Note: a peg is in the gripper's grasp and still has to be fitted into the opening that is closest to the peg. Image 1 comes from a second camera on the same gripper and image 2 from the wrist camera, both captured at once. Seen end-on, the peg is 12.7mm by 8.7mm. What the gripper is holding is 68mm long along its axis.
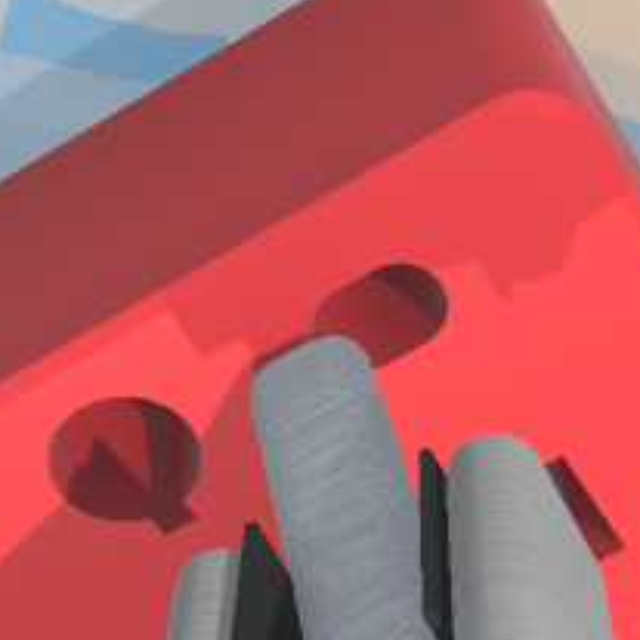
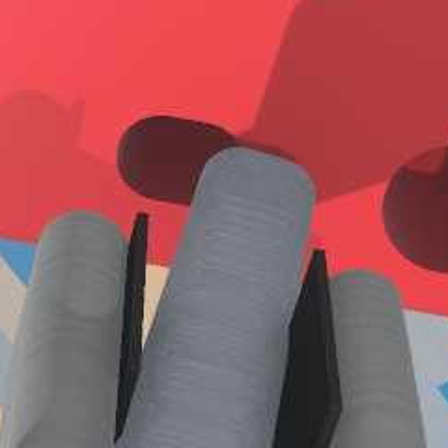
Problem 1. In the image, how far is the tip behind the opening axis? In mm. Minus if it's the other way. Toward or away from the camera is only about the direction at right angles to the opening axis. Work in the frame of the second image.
+1

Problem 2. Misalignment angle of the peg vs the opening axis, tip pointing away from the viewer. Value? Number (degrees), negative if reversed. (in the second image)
+1

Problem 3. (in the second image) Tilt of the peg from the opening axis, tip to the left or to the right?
right

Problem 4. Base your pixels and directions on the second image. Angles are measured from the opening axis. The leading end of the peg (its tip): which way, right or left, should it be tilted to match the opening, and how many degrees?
Left, 5°

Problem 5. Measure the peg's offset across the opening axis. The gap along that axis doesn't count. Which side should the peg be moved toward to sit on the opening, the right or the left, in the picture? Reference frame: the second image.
left

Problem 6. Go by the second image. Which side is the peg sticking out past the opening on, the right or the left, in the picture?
right

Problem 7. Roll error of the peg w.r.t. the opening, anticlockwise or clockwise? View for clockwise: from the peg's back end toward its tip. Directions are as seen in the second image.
clockwise
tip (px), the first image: [310, 383]
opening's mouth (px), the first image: [379, 318]
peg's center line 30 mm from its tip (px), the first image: [360, 556]
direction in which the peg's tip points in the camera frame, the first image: [-0.18, -0.44, 0.88]
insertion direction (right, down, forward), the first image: [-0.10, -0.49, 0.87]
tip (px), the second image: [258, 189]
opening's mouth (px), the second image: [180, 161]
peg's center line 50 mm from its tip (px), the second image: [194, 440]
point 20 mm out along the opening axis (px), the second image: [169, 244]
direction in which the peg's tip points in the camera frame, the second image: [0.13, -0.33, 0.93]
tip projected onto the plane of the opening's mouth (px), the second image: [258, 173]
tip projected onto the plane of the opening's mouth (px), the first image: [307, 361]
